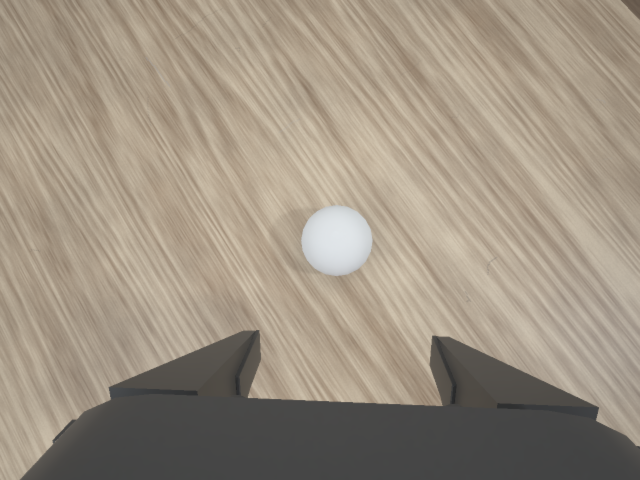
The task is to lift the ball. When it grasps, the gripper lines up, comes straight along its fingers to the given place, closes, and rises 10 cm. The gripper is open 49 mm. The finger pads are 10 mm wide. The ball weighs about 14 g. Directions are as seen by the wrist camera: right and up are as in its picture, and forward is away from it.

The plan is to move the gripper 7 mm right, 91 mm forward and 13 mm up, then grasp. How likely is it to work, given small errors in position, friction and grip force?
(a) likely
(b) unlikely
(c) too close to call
b

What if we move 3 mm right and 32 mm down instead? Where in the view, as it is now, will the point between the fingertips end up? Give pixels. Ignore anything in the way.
(355, 459)

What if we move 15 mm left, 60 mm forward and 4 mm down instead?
(301, 318)

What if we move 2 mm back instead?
(344, 349)

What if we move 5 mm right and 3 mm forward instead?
(360, 344)
